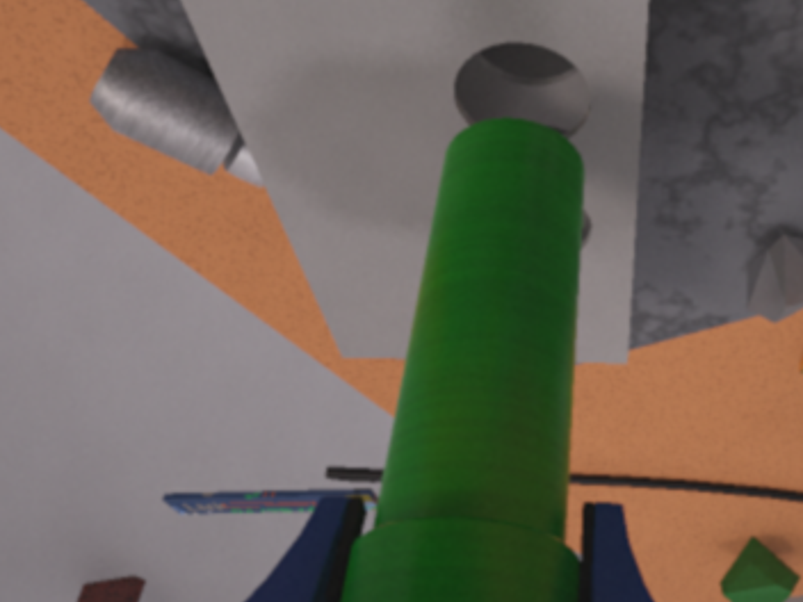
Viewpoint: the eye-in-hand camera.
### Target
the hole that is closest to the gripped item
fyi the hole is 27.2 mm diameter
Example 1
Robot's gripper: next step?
It's lined up and straight, so slide it straight in.
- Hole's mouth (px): (522, 99)
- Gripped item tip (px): (514, 170)
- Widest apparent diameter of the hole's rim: 138 px
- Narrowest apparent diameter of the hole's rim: 105 px
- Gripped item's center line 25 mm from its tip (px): (501, 279)
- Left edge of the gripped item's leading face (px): (444, 161)
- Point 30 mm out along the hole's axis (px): (509, 212)
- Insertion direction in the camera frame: [0.01, -0.80, 0.60]
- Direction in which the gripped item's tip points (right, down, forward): [0.01, -0.80, 0.60]
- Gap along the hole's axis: 19.8 mm
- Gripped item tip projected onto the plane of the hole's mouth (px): (523, 98)
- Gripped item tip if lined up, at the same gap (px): (514, 170)
